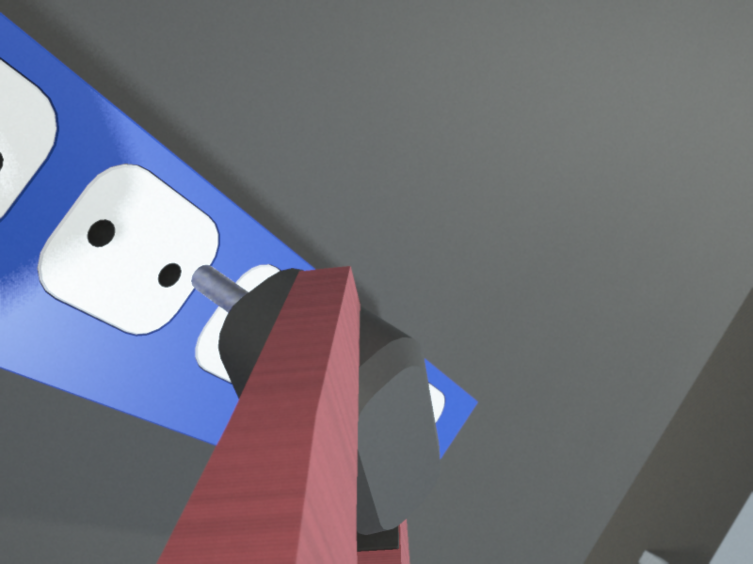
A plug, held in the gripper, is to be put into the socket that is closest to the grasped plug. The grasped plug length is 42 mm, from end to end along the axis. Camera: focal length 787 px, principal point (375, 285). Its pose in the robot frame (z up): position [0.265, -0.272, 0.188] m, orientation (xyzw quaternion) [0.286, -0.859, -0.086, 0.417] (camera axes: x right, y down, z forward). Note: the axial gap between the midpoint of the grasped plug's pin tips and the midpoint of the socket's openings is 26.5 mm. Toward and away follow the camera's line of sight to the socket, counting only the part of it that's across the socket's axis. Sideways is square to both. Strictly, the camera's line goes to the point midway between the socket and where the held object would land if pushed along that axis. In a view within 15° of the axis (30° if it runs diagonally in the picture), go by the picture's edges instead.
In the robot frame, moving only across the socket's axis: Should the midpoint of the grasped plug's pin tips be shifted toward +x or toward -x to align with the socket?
-x
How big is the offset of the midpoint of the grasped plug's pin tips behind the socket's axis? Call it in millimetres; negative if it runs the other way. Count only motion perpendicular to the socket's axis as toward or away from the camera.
-1
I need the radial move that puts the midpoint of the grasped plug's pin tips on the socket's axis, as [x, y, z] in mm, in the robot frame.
[-1.1, 0.0, -0.1]
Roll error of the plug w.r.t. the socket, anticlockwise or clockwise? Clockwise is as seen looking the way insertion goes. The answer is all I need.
clockwise
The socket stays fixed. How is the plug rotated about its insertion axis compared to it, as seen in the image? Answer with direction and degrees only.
clockwise 25 degrees
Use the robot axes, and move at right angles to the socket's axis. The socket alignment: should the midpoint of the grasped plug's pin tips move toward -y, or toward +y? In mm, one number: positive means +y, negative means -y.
0
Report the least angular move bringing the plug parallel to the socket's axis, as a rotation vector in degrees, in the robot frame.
[0, -1, 0]
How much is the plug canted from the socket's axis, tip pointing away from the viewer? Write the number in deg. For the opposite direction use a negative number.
+1
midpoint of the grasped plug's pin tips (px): (218, 316)
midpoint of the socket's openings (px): (137, 255)
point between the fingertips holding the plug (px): (359, 388)
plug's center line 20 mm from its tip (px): (295, 373)
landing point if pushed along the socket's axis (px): (133, 252)
